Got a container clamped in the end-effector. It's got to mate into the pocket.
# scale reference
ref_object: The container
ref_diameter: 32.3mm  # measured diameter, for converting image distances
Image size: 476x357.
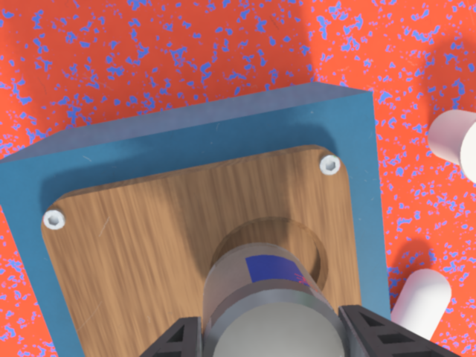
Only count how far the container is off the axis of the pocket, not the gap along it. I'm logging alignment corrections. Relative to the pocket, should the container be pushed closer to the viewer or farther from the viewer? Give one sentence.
It should be pushed closer to the viewer.
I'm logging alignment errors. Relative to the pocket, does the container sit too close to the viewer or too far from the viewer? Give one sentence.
It sits too far from the viewer.
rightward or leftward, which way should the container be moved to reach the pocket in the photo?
rightward
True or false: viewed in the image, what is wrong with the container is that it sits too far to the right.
False
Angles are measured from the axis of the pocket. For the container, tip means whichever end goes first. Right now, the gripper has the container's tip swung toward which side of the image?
Left
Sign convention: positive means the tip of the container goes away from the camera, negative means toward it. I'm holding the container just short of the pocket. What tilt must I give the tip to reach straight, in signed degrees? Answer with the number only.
-8
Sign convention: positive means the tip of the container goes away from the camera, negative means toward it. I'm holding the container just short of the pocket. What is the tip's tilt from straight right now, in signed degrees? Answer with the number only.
8
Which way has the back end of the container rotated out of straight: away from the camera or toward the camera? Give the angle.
Toward the camera, 8°
